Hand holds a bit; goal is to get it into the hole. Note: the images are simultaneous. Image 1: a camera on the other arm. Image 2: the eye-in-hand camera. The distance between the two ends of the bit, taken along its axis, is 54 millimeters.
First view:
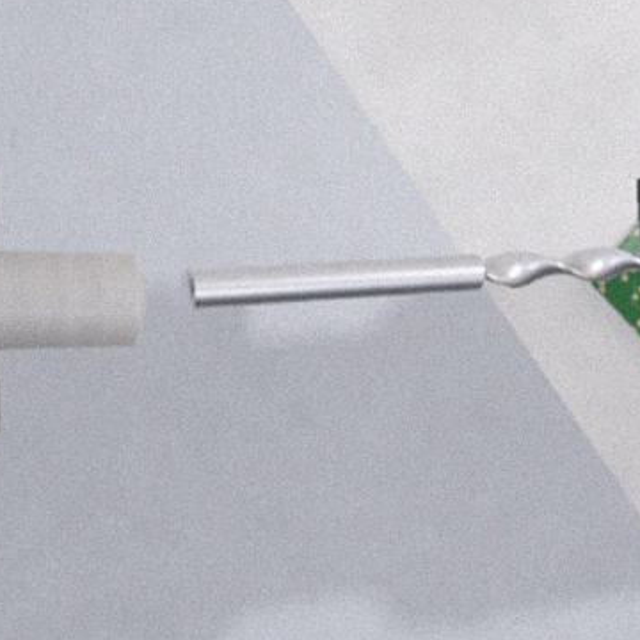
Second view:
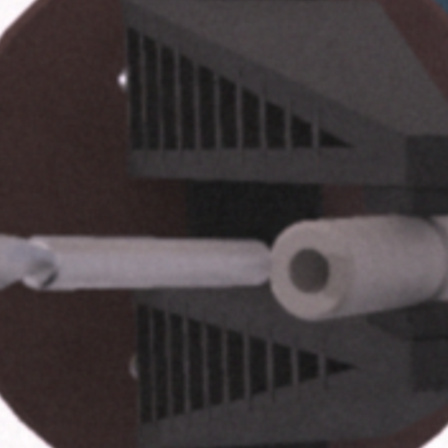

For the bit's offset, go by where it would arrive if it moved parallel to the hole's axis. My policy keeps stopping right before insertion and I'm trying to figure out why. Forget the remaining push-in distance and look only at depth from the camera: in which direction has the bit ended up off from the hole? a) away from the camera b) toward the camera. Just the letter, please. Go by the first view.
b

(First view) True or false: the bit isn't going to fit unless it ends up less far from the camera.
False

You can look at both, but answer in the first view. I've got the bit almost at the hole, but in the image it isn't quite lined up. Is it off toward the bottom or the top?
top

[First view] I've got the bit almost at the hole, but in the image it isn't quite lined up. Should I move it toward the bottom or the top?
bottom

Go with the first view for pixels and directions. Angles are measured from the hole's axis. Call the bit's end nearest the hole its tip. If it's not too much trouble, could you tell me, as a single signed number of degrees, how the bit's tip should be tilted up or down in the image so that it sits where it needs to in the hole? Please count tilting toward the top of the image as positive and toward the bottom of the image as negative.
+3°
